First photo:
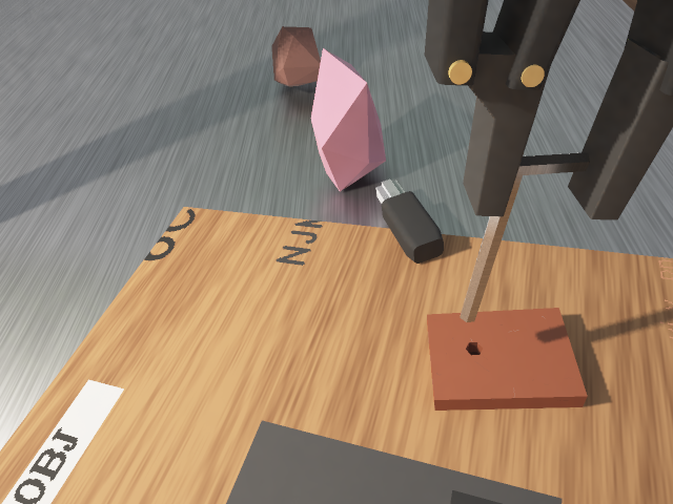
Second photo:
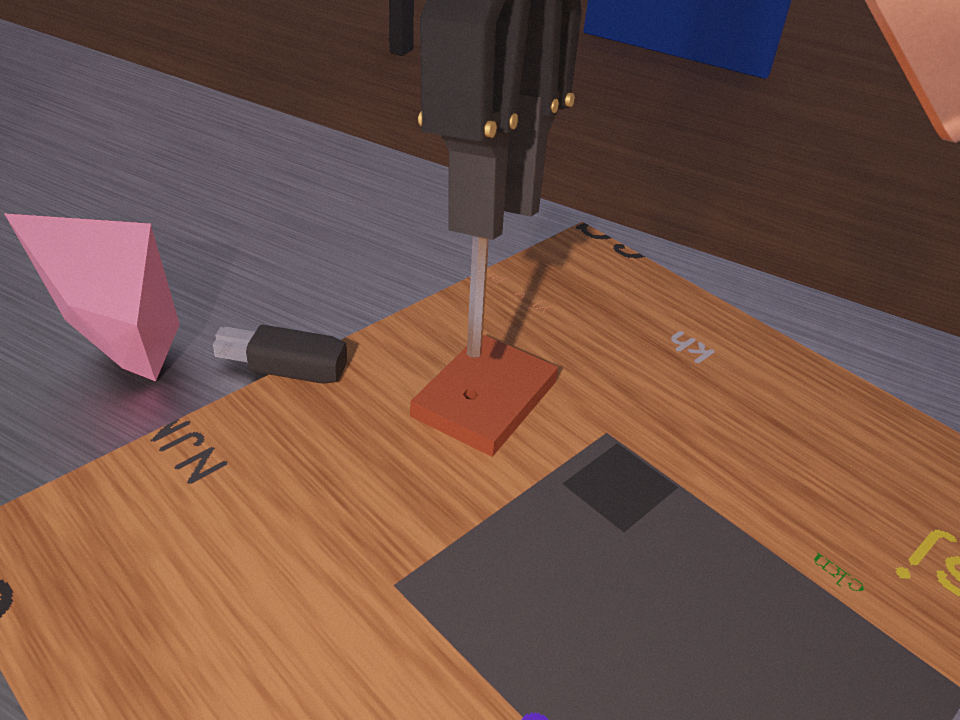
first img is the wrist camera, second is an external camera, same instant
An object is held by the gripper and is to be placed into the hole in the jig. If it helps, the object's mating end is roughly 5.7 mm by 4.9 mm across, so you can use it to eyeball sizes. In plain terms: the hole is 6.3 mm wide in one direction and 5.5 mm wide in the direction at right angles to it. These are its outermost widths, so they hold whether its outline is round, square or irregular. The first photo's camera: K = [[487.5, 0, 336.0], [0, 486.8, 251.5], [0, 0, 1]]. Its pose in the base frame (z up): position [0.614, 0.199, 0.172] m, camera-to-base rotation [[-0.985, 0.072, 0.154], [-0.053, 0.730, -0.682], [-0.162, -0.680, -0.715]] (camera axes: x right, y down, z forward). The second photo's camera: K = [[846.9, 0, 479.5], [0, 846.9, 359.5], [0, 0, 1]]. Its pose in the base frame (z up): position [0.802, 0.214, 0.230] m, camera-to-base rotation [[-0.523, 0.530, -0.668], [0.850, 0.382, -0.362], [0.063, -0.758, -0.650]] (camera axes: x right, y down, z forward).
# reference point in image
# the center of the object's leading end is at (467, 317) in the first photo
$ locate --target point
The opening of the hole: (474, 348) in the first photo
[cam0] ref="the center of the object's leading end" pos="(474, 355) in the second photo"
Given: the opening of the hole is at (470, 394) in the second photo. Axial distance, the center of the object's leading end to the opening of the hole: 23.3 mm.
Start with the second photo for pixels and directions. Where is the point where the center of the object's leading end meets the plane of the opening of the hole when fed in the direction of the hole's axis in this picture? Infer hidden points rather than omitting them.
(470, 401)
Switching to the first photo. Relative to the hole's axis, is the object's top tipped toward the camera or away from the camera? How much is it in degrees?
Away, 10 degrees
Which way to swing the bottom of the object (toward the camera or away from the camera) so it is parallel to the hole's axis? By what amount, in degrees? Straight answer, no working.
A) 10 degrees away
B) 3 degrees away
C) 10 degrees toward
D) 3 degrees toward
A
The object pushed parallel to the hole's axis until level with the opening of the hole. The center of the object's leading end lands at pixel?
(465, 353)
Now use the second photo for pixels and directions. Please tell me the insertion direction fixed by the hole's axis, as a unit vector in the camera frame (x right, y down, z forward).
[-0.06, 0.76, 0.65]
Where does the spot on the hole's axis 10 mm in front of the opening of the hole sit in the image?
(472, 375)
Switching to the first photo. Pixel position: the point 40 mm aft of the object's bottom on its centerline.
(497, 222)
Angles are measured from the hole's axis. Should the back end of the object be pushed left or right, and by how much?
Left, 10°
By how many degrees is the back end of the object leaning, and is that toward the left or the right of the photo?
10°, toward the right.
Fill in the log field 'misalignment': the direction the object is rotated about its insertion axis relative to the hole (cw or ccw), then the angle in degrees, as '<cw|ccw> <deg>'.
ccw 15
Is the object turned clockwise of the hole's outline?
No.
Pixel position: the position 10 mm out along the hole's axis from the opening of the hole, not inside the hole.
(475, 333)
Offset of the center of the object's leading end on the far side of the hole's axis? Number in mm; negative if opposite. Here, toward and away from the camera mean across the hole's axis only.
-2.6
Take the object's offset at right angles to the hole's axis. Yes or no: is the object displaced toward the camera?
Yes
